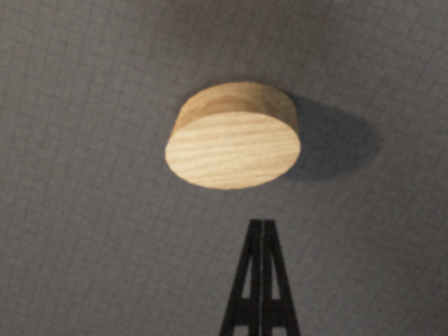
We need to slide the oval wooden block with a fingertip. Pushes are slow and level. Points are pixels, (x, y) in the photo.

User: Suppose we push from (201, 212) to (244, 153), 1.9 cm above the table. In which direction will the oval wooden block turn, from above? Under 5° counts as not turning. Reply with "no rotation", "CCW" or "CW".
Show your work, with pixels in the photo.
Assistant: In the photo, it goes mostly up.
The center of mass is at (234, 133).
The push's line passes right of the center of mass.
Pushing up, right of the center of mass, turns it counterclockwise.
Answer: CCW
